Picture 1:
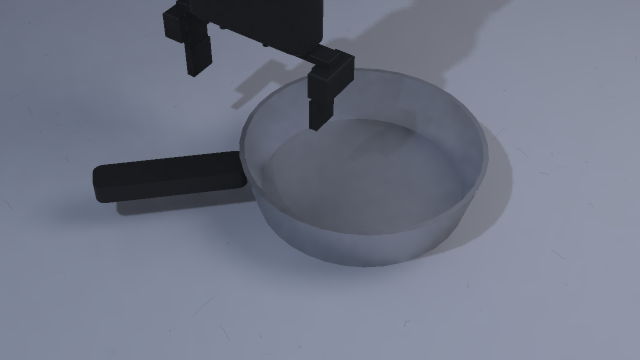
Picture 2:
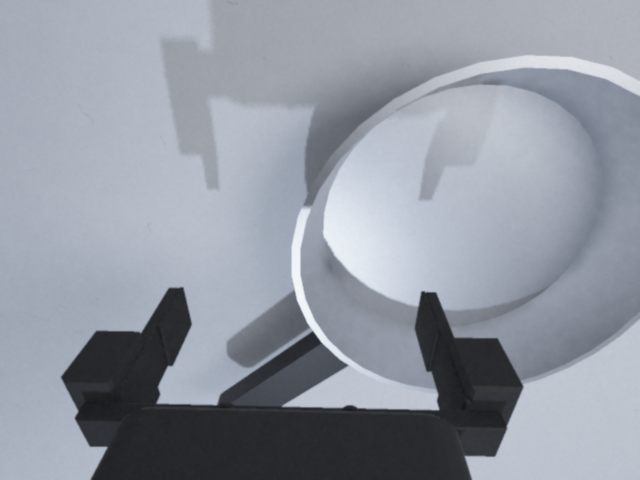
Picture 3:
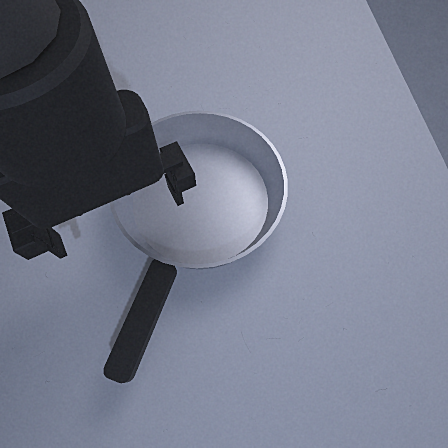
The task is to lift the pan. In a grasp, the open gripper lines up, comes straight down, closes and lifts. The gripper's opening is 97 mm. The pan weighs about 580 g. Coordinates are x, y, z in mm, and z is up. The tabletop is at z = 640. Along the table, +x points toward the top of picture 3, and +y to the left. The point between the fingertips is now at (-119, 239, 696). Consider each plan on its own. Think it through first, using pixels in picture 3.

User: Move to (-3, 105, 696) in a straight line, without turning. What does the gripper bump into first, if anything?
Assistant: Path of the gripper's tip: (120, 220) to (271, 113)
Height above the table: 56 mm to 56 mm
Nothing is in the way.
Answer: Nothing

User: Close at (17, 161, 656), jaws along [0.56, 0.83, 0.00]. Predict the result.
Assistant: Open fingertips: (179, 102) and (251, 143)
Their height above the table: 16 mm
Way in: a finger hits the pan at (253, 130).
Answer: A finger hits the pan on the way in.

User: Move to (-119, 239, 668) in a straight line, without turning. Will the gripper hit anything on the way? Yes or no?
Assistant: Path of the gripper's tip: (120, 220) to (128, 232)
Height above the table: 56 mm to 28 mm
Nothing is in the way.
Answer: No
